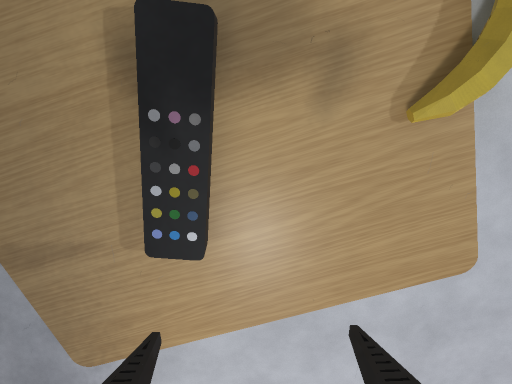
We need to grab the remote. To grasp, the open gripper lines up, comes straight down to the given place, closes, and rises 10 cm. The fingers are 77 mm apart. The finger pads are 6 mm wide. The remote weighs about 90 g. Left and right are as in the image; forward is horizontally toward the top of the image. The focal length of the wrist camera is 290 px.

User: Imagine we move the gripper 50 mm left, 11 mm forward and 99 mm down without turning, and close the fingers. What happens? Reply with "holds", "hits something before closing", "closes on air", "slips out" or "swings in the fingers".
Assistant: holds
